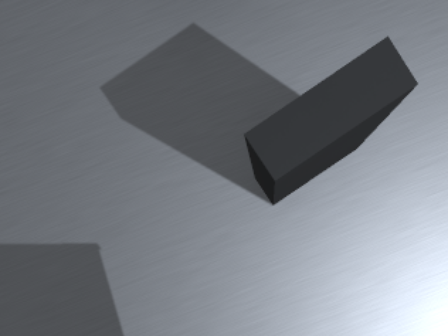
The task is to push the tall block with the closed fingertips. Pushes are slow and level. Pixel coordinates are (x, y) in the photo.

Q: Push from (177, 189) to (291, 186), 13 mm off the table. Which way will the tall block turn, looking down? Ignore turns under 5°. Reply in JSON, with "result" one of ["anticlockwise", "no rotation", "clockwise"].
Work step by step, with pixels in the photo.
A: In the photo, it goes mostly right.
The center of mass is at (315, 143). Projected to the push's height, it's at (307, 159).
The push's line passes below the center of mass.
Pushing right, below the center of mass, turns it counterclockwise.
Answer: {"result": "anticlockwise"}
